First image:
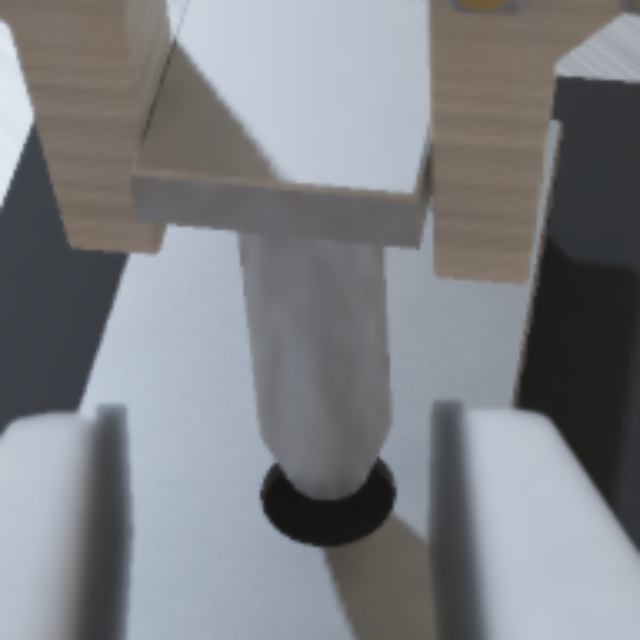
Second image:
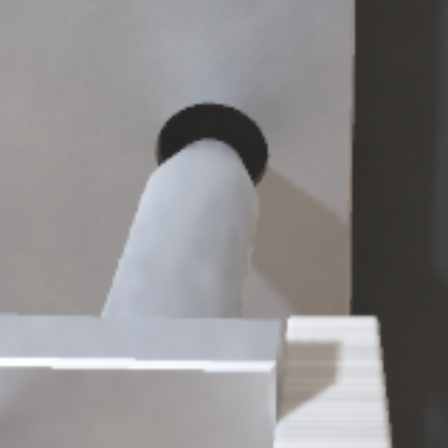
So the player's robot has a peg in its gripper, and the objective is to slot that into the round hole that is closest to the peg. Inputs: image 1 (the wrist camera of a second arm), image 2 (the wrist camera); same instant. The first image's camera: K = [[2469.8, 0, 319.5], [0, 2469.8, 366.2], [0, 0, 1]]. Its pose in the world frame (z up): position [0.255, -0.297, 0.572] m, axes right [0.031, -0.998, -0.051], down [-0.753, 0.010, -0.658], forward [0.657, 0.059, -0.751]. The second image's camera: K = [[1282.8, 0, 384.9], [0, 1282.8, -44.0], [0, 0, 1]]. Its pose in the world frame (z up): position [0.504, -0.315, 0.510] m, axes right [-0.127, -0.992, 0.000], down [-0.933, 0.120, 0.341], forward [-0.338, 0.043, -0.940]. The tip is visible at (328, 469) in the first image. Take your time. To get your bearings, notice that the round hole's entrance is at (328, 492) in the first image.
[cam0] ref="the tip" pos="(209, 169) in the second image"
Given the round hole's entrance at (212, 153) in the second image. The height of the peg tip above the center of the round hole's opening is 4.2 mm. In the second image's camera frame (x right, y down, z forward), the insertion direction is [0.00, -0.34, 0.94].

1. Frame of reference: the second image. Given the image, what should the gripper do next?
It's lined up and straight, so push it straight in.
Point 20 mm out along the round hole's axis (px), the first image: (318, 374)
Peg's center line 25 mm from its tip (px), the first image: (316, 315)
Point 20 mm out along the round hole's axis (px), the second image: (190, 235)
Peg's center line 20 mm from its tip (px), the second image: (187, 255)
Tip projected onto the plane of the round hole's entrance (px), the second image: (213, 153)
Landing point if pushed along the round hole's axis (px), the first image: (330, 492)
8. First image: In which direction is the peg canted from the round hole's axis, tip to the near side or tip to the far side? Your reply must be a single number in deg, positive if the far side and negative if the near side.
0
